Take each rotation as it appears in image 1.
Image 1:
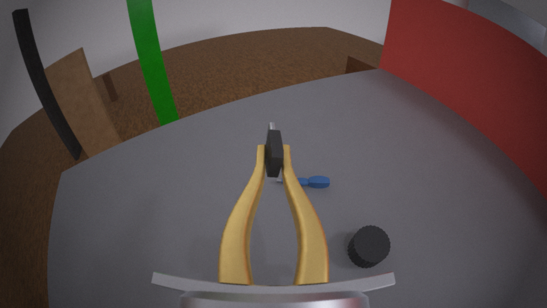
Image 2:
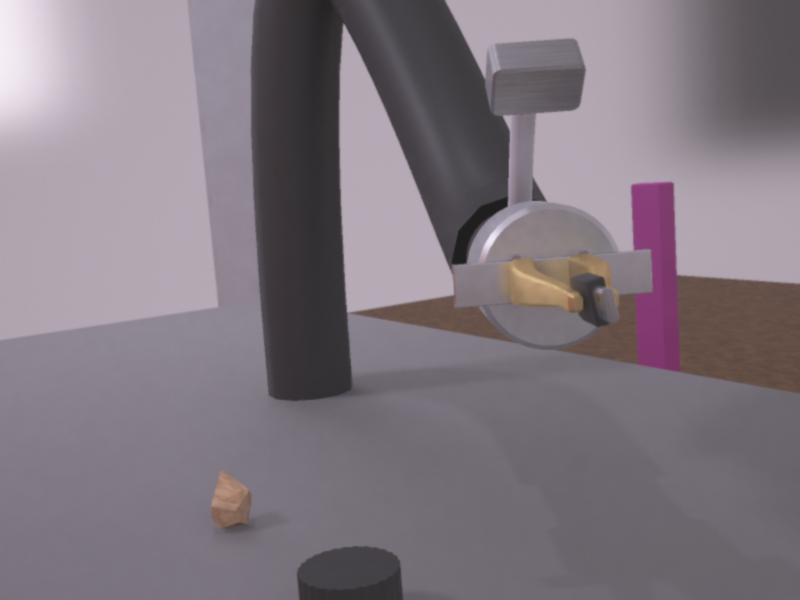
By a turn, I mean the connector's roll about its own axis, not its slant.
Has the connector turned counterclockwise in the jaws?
no
